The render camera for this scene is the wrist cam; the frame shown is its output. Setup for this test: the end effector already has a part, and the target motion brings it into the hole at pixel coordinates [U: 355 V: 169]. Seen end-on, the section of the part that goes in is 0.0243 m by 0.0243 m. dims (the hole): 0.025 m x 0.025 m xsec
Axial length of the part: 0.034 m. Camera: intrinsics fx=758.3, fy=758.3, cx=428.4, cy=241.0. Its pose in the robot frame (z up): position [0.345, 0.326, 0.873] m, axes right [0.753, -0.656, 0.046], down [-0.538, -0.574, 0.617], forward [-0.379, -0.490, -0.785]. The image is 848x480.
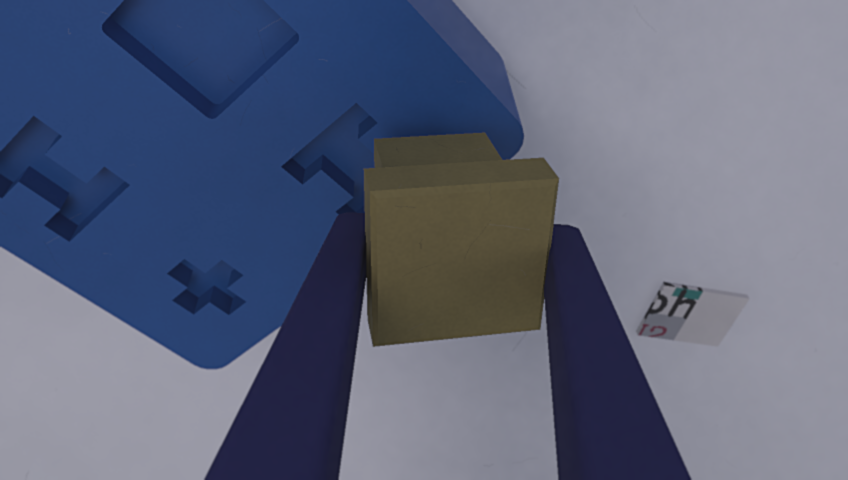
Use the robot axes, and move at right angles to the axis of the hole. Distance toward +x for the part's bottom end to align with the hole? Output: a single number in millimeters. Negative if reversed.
-15.0
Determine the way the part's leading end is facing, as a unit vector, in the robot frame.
[-0.18, 0.01, -0.98]
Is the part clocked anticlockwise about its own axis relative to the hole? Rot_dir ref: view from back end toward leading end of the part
No
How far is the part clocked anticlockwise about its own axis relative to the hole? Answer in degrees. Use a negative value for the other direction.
-43
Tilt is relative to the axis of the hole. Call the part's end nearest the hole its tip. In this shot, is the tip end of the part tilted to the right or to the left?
It's tilted to the left.
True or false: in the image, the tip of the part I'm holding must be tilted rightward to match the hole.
True
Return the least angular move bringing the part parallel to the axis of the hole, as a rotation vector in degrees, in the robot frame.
[0, -11, 0]
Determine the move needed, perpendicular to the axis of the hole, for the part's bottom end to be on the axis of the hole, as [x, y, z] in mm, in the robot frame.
[-15.0, 8.5, 0.0]
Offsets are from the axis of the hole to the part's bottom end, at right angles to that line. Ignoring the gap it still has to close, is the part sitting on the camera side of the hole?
Yes
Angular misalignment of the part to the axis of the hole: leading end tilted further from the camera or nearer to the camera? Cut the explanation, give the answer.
Further
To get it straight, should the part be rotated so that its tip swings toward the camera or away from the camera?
Toward the camera
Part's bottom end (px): (428, 186)
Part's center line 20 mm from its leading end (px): (447, 231)
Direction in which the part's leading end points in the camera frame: [-0.19, -0.51, 0.84]
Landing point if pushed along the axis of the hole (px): (426, 155)
